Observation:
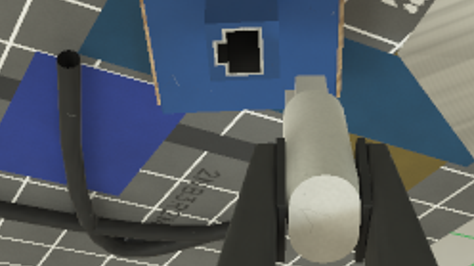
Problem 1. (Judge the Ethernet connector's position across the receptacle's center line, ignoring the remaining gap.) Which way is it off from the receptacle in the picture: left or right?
Right
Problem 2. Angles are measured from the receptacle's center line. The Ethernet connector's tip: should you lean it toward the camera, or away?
toward
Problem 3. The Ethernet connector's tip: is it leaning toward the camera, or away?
away
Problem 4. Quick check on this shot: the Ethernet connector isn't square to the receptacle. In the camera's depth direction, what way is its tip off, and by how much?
Away from the camera, 20°
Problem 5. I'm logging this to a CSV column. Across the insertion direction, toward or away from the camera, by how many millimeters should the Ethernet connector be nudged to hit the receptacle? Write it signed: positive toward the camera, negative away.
7.5
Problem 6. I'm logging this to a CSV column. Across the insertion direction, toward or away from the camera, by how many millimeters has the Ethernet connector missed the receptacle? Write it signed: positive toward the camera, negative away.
-7.5
